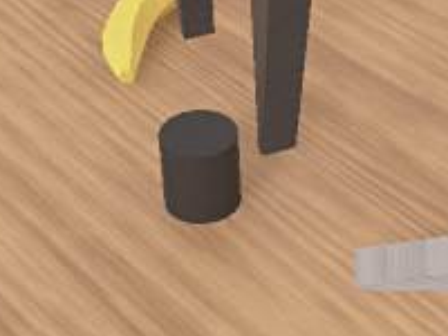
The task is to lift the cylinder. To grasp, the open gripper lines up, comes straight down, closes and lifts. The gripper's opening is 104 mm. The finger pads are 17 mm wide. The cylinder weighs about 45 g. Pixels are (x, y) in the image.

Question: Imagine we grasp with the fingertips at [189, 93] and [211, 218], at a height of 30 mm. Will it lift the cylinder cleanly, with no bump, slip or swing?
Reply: Yes
